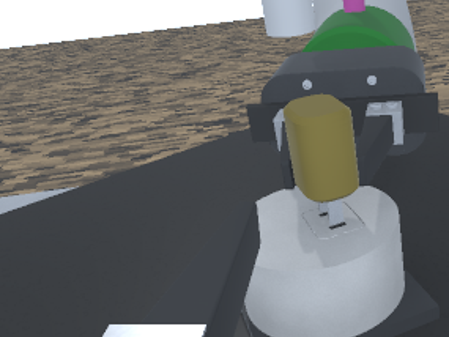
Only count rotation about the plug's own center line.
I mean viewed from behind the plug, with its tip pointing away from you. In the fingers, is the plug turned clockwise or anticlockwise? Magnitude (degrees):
anticlockwise, 29.1 deg
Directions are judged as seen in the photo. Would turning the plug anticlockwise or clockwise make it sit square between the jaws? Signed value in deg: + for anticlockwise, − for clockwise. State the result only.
-29.1
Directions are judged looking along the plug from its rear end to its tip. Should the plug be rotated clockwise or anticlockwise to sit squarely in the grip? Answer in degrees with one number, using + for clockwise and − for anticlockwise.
29.1
